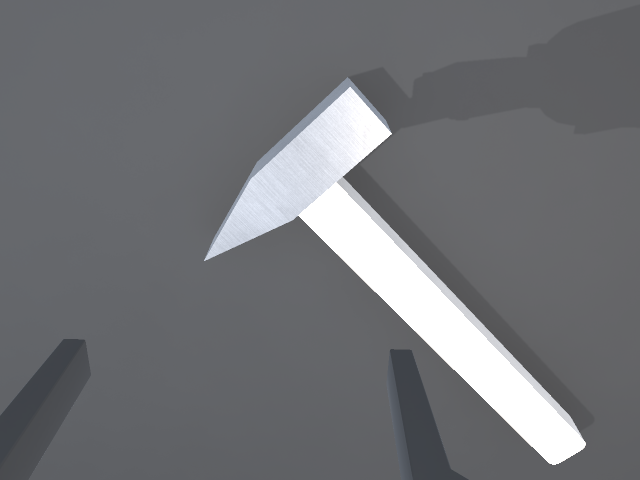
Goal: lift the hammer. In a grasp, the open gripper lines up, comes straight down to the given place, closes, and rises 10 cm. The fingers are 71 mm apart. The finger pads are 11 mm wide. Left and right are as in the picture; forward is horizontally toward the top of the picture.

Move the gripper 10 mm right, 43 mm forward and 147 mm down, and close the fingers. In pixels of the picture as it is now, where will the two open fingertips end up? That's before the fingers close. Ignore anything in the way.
(219, 76) and (380, 82)

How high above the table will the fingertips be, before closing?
12 mm

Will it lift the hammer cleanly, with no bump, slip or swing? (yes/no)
no

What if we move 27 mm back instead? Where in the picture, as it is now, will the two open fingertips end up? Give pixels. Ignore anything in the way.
(105, 443) and (382, 452)

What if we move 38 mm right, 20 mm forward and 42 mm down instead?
(262, 215) and (507, 223)
